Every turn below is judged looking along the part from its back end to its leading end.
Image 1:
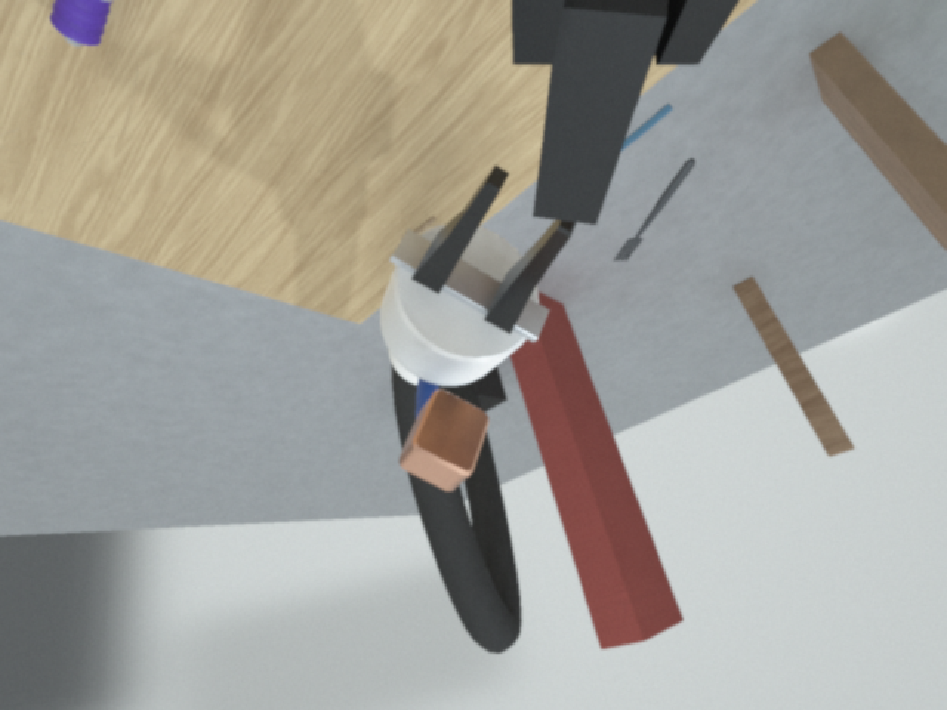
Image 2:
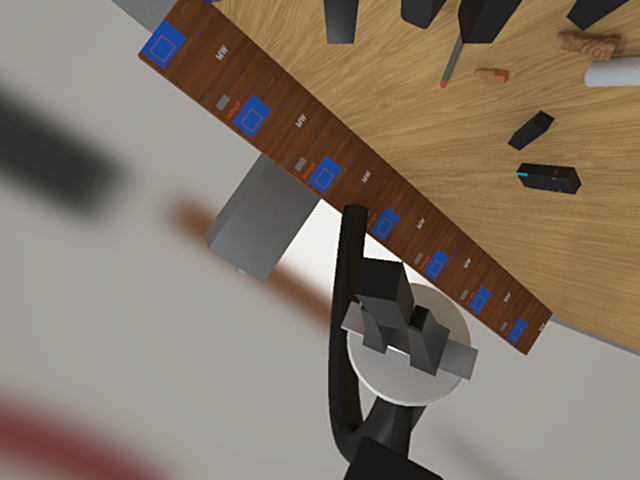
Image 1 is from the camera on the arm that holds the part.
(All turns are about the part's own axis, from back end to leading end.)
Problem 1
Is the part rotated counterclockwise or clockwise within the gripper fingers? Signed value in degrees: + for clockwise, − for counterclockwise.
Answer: 9.9
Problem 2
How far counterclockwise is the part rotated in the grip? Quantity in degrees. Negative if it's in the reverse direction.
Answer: -9.9
